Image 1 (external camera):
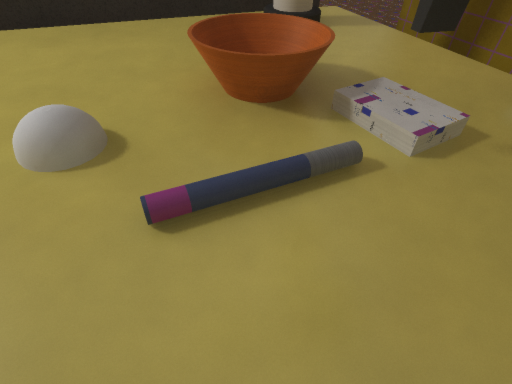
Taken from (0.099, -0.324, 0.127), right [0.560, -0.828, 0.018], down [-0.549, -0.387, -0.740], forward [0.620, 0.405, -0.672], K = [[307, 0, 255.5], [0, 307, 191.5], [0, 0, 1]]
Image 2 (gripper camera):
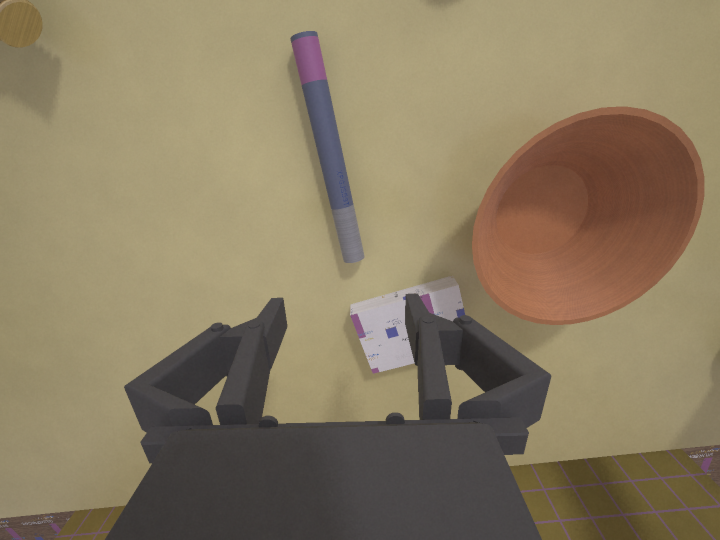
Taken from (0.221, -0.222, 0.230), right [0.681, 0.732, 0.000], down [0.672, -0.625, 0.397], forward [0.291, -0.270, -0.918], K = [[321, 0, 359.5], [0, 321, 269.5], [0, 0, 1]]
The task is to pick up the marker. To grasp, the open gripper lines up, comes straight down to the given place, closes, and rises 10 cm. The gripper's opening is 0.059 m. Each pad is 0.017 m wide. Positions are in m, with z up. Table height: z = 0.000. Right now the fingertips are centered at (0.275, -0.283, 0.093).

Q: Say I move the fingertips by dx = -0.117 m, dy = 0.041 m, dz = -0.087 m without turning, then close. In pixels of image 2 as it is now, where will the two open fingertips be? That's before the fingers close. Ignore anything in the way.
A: (217, 75) and (314, 71)

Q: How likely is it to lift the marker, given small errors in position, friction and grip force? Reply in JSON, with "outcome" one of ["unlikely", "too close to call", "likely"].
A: {"outcome": "unlikely"}

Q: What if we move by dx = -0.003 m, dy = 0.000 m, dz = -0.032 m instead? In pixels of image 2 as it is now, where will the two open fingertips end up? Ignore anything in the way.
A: (293, 281) and (394, 278)

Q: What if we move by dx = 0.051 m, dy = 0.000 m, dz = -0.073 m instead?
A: (357, 304) and (436, 302)

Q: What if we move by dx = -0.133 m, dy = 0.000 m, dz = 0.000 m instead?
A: (17, 86) and (174, 80)
